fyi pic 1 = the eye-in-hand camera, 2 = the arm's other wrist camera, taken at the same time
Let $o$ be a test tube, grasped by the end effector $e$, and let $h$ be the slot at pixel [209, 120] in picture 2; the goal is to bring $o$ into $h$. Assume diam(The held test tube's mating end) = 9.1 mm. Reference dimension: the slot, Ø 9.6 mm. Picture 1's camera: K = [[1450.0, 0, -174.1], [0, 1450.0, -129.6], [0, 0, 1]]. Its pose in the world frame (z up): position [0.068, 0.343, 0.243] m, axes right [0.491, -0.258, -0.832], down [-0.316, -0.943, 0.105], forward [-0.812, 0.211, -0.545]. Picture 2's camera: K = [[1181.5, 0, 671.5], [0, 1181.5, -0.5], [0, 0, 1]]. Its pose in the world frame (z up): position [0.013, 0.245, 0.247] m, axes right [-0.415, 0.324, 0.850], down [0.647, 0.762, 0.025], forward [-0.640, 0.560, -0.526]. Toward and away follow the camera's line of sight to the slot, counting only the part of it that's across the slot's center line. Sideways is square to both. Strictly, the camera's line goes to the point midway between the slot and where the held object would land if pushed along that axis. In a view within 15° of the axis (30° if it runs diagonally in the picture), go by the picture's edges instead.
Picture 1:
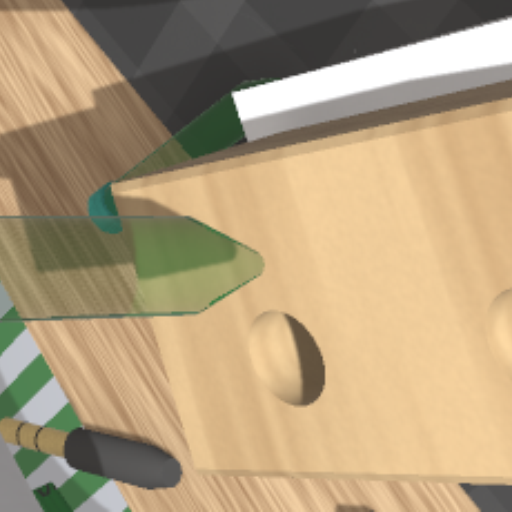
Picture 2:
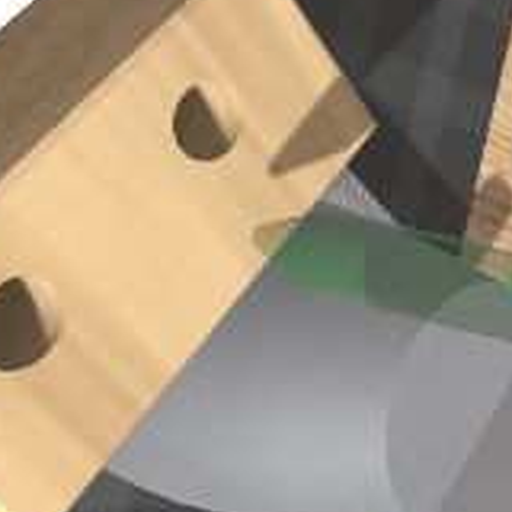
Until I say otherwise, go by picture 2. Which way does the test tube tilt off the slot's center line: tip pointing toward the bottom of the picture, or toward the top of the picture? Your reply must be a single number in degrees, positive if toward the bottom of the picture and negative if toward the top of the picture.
-3

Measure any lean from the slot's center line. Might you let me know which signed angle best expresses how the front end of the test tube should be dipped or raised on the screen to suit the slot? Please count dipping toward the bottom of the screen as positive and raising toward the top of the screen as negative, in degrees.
+3°

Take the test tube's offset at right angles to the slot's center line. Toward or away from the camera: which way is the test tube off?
Away from the camera

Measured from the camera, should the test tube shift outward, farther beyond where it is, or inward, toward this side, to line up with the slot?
Inward

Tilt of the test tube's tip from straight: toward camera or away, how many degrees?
Toward, 15°
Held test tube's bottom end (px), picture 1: (256, 263)
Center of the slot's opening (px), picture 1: (285, 358)
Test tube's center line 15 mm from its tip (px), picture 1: (126, 266)
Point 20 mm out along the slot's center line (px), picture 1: (145, 419)
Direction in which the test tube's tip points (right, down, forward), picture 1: [0.92, 0.09, 0.39]
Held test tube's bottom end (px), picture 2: (258, 235)
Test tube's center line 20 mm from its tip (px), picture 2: (410, 272)
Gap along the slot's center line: 7.1 mm
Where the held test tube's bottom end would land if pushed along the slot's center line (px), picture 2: (218, 227)
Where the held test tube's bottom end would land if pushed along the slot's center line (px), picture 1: (304, 245)

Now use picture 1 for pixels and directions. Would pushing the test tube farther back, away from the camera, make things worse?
No

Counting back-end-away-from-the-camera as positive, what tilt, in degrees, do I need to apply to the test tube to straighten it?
-3 degrees

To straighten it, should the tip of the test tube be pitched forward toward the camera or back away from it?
The tip should be pitched back away from the camera.
